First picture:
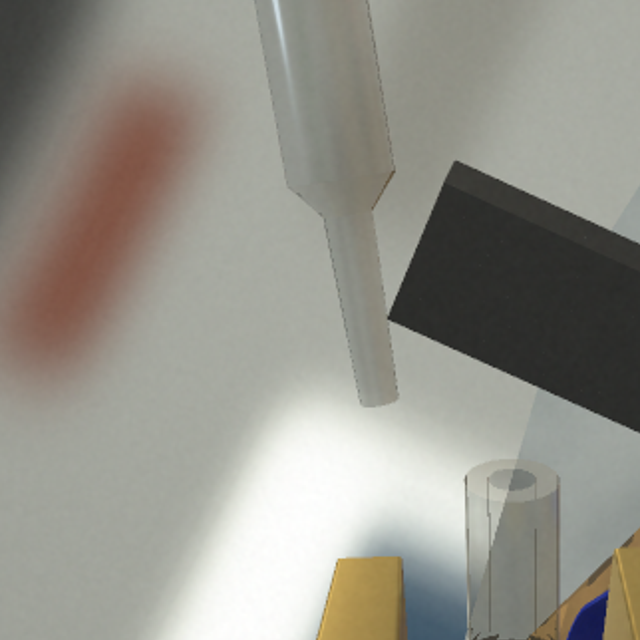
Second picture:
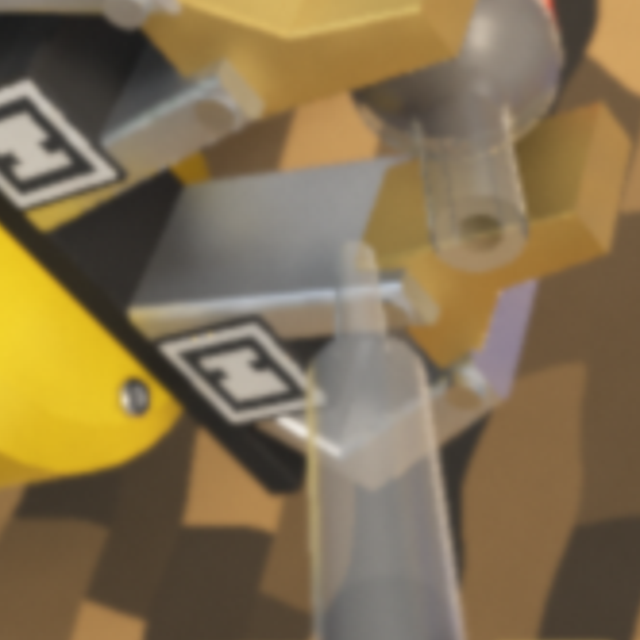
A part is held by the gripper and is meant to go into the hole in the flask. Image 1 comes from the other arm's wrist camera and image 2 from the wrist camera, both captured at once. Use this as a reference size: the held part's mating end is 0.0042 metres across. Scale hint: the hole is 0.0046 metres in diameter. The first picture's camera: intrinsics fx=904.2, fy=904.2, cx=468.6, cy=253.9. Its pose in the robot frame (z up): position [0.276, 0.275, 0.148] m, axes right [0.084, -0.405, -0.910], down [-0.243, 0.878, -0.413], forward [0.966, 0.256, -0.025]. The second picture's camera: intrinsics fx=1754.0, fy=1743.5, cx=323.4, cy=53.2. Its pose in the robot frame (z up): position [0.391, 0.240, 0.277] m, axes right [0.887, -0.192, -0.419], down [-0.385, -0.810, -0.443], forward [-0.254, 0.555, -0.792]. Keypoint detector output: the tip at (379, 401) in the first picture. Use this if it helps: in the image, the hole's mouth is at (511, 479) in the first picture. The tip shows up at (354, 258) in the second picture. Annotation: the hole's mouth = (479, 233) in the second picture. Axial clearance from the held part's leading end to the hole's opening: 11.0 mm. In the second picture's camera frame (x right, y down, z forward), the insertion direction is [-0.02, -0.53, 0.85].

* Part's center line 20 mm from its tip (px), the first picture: (340, 171)
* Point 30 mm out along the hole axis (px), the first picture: (508, 169)
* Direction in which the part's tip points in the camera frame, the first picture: [0.15, 0.98, 0.12]
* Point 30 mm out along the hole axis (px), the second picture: (516, 467)
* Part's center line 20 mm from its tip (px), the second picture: (366, 388)
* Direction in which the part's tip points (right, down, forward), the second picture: [-0.03, -0.39, 0.92]
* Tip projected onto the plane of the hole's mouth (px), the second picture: (349, 183)
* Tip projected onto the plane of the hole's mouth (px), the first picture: (384, 517)
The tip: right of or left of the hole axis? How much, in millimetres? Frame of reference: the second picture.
11 mm left
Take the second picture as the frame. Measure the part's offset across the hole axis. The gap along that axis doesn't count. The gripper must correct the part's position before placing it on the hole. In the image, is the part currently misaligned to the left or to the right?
To the left
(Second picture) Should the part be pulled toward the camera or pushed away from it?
pushed
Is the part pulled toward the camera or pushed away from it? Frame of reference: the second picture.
pulled
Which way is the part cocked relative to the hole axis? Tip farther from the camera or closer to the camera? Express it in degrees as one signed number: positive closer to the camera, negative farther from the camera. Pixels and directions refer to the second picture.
-9
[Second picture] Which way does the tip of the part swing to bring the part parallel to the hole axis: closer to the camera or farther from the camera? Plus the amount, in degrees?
9° closer
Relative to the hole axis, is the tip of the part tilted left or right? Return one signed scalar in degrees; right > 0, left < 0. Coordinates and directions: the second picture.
-1
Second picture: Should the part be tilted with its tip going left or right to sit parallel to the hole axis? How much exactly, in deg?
1° right
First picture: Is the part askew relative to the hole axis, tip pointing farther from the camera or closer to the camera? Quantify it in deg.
6° closer
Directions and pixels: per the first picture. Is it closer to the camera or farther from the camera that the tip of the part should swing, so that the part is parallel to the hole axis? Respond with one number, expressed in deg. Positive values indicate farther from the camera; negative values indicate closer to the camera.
6
